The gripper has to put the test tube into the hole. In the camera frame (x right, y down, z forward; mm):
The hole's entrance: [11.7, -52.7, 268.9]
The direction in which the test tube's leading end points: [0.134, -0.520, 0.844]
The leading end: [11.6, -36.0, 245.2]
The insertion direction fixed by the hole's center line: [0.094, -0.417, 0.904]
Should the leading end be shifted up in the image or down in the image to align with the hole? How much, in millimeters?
up, 5.2 mm

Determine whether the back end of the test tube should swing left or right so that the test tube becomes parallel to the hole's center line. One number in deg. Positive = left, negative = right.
-2

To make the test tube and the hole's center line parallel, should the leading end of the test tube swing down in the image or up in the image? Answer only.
down

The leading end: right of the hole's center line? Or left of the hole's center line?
right
